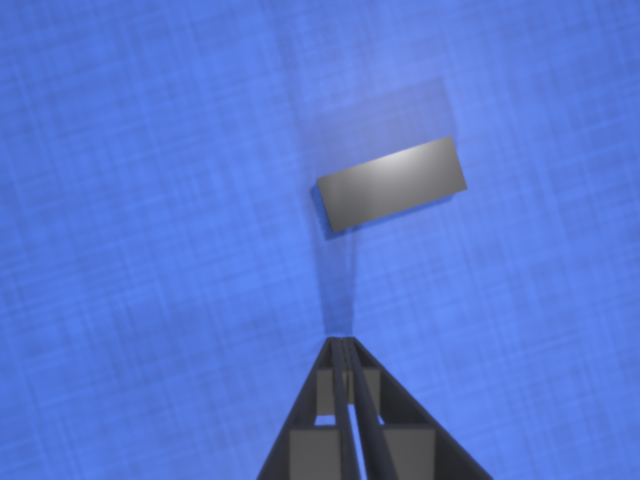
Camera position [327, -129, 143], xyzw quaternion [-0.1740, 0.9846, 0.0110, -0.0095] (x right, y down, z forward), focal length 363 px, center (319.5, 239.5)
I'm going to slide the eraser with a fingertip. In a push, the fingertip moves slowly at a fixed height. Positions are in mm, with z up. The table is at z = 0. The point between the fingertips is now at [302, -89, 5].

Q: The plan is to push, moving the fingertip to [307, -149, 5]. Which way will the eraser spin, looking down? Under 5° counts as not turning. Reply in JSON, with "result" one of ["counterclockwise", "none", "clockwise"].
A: {"result": "clockwise"}
